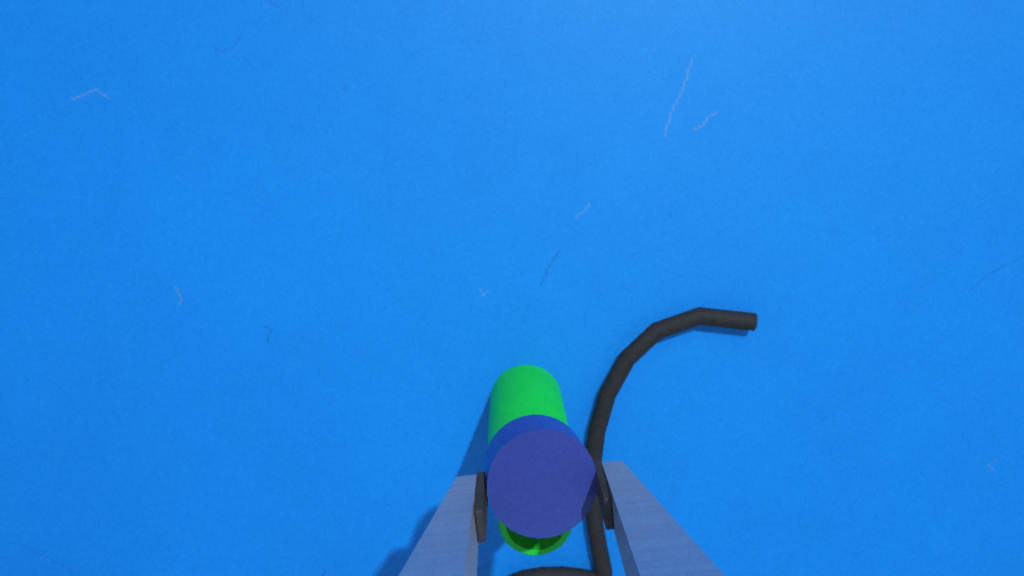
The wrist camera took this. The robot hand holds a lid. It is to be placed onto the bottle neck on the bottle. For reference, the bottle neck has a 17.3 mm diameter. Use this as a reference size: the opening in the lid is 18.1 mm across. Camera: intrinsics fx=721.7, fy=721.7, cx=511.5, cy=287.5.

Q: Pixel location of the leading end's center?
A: (534, 464)
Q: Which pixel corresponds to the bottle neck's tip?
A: (535, 522)
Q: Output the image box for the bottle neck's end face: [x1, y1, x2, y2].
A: [498, 488, 572, 556]
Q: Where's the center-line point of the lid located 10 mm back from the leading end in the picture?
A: (540, 479)
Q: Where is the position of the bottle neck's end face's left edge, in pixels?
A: (498, 525)
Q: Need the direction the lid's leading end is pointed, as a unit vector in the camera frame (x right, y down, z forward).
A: [-0.09, -0.06, 0.99]
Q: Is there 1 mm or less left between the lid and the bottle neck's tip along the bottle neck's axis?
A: No
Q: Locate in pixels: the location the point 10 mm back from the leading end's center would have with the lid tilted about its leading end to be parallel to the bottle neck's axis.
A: (536, 486)
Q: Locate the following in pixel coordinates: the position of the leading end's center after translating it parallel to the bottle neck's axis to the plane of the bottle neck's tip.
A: (533, 449)
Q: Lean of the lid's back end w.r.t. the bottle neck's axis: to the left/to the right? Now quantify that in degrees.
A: Right, 5°
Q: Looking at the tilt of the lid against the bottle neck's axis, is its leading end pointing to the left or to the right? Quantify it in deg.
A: Left, 5°
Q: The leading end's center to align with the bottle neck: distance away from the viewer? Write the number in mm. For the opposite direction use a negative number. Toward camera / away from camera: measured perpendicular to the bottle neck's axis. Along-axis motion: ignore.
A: 18.2
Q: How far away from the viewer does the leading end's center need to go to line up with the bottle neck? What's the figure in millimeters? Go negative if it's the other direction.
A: 18.2
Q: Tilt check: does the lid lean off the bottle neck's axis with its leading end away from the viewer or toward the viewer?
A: Away
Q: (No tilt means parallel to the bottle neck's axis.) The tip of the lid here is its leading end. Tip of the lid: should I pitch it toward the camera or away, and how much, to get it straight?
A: Toward, 8°
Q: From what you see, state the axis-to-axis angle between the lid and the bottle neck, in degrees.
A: 9°
